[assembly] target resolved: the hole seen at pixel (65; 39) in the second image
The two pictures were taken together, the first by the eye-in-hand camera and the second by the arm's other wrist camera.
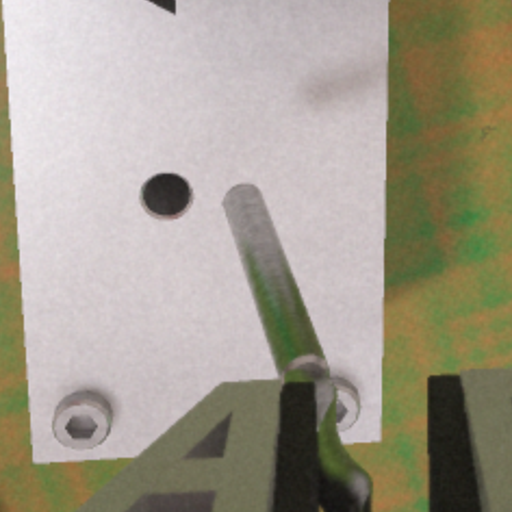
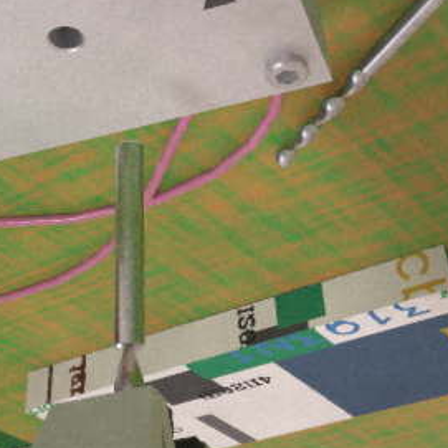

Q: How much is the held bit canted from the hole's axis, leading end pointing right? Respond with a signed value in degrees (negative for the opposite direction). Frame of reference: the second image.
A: -1
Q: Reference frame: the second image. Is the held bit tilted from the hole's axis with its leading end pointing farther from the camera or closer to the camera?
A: Closer
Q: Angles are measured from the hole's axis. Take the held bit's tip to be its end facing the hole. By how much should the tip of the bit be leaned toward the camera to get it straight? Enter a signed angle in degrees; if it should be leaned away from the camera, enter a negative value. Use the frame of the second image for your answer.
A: -11°
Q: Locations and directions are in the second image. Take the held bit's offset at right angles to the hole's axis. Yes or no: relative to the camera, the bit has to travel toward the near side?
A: Yes
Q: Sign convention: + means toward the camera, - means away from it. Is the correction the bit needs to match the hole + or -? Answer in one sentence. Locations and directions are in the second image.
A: The correction is +.
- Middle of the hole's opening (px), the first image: (166, 196)
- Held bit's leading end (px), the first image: (242, 199)
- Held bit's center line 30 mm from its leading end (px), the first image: (318, 414)
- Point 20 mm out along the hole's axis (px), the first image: (150, 300)
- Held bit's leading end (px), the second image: (129, 144)
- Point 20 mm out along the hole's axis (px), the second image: (56, 160)
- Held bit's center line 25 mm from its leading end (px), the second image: (129, 339)
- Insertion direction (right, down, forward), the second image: [0.00, -0.73, 0.68]
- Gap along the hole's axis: 14.1 mm
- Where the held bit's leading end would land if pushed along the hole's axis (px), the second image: (130, 63)
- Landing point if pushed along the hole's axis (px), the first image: (244, 136)
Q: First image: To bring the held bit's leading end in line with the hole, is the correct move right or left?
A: Left
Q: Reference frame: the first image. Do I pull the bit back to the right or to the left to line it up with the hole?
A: left
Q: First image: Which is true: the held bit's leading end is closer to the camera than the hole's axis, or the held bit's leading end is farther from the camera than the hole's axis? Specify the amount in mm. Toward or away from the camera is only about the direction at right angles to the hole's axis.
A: Closer, 7.2 mm
